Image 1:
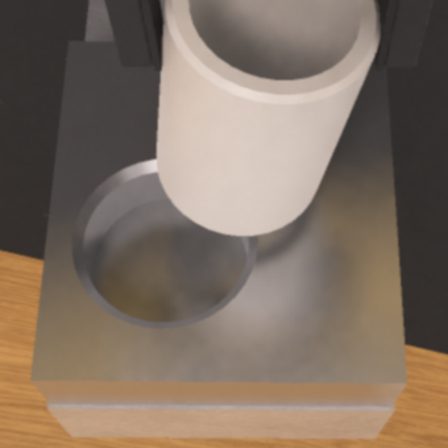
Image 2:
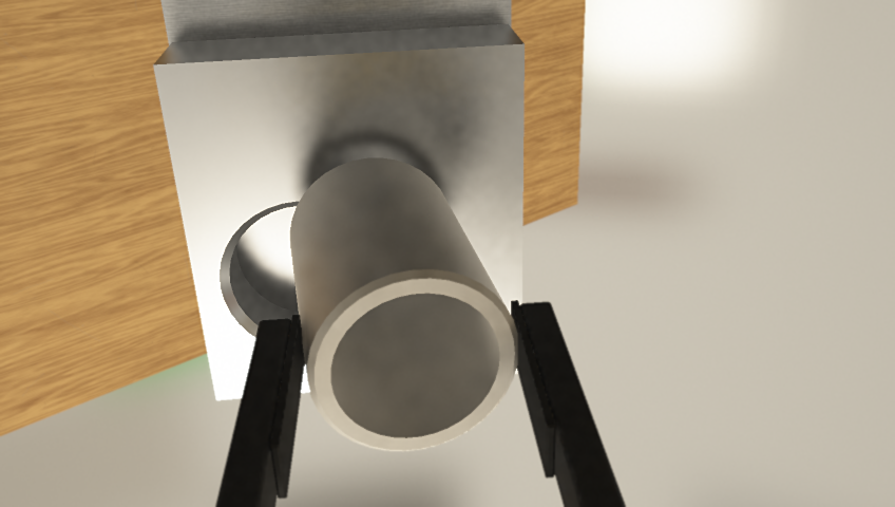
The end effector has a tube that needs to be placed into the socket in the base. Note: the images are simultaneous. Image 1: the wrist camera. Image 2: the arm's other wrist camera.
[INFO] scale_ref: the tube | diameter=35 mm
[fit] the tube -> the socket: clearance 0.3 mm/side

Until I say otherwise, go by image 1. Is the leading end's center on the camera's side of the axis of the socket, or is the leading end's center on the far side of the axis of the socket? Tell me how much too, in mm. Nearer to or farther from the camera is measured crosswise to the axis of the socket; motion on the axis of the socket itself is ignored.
far side, 12.8 mm
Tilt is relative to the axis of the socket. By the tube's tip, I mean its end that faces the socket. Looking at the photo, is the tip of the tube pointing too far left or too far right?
It's pointing too far left.
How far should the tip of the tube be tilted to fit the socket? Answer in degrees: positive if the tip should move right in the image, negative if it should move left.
+6°
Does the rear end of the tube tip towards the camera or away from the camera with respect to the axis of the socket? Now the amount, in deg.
towards, 1°
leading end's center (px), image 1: (239, 160)
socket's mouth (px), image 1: (165, 240)
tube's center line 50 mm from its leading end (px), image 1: (274, 10)
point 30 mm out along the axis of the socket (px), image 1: (152, 173)
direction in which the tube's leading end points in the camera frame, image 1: [-0.14, 0.40, 0.91]
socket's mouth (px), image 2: (307, 280)
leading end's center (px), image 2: (372, 235)
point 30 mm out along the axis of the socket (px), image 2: (301, 352)
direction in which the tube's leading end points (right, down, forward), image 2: [-0.22, -0.44, 0.87]
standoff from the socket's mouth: 9.1 mm
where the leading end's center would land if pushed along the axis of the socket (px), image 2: (371, 217)
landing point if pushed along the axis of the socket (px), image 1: (239, 180)
